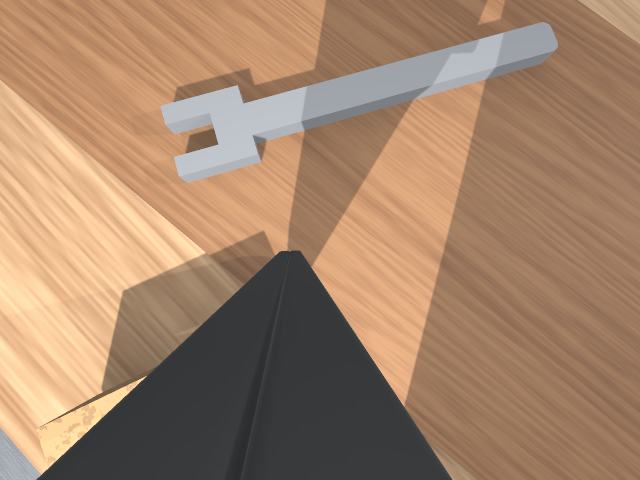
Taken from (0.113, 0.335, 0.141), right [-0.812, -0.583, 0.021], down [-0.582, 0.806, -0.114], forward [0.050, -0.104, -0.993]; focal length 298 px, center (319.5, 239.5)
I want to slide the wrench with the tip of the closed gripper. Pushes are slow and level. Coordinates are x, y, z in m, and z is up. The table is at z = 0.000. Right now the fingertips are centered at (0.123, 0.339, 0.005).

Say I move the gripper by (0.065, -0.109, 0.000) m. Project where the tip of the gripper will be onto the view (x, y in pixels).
(315, 16)

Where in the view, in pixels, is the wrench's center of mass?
(349, 96)

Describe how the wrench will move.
It slides, and turns clockwise by about 35° (seen from above).

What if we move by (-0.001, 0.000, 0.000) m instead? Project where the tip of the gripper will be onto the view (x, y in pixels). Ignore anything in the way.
(292, 269)

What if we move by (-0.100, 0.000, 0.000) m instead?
(475, 402)
